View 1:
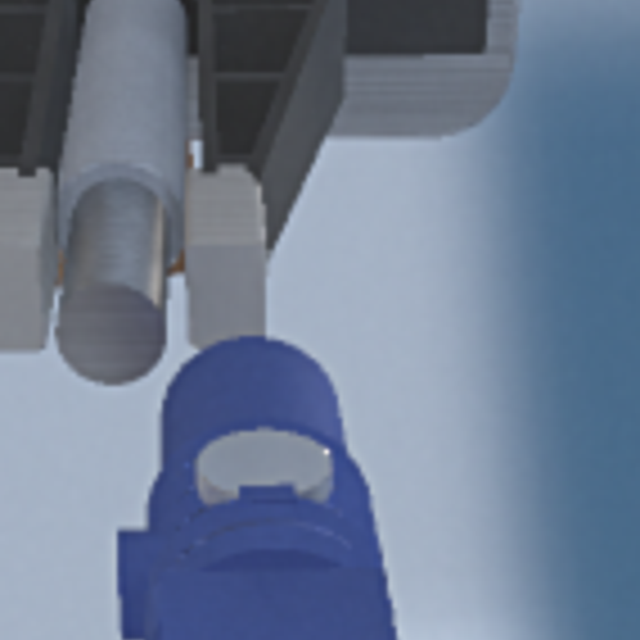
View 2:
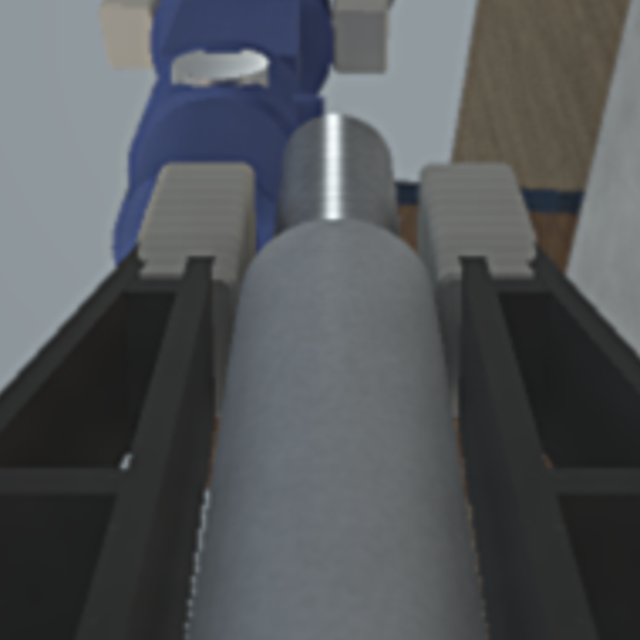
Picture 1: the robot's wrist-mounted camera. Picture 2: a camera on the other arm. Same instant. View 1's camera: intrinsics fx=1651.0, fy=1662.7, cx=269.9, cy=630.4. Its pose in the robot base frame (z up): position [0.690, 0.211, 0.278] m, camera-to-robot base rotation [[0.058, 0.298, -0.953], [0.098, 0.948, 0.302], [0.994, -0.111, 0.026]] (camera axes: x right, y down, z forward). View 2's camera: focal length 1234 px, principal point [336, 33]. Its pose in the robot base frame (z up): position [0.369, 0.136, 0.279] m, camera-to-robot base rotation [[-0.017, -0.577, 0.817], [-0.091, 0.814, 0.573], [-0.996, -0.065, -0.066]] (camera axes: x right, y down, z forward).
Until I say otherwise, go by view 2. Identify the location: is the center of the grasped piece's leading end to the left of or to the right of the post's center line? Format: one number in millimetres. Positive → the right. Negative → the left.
-15.5
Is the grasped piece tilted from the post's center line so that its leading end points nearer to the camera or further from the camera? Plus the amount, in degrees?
0°
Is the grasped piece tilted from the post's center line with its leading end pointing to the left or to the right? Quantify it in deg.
1° right
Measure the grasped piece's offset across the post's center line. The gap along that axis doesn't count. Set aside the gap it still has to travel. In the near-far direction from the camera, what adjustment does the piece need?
Move it nearer the camera.
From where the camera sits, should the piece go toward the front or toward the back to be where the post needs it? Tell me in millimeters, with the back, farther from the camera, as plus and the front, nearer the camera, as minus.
-13.5 mm
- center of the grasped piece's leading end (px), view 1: [250, 417]
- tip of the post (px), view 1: [111, 335]
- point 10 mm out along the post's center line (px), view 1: [107, 372]
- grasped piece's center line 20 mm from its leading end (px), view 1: [257, 499]
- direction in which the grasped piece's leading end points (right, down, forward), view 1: [-0.05, -0.58, 0.81]
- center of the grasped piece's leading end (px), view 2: [201, 248]
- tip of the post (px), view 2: [336, 166]
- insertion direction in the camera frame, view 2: [0.00, 0.29, -0.96]
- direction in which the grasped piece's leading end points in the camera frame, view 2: [0.01, 0.30, -0.96]
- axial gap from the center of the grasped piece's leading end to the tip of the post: 0.5 mm
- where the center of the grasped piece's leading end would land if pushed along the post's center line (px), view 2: [201, 250]
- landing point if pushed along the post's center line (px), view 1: [250, 415]
